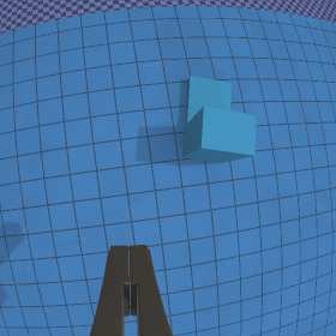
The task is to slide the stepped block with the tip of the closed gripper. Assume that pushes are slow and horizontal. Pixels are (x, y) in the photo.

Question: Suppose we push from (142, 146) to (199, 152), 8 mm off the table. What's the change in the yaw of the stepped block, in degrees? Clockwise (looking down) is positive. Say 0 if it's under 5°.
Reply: -28

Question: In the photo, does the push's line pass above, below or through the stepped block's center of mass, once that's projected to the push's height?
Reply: Below it

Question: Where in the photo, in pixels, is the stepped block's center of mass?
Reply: (214, 130)

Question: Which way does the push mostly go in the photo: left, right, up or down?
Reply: right
